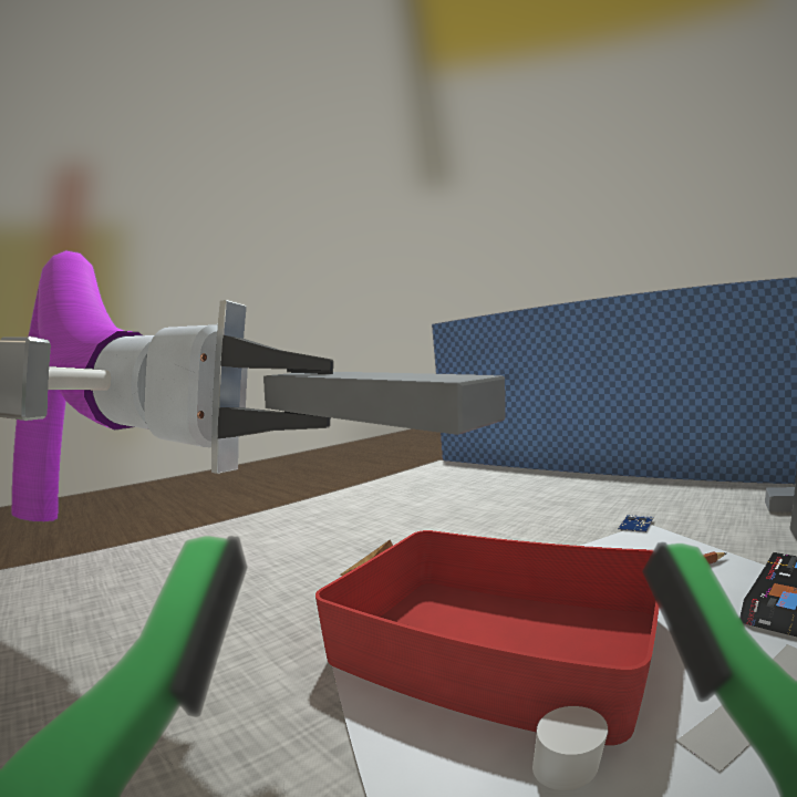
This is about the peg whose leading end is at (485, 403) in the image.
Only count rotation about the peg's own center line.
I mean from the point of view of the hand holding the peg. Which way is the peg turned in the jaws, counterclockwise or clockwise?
Clockwise
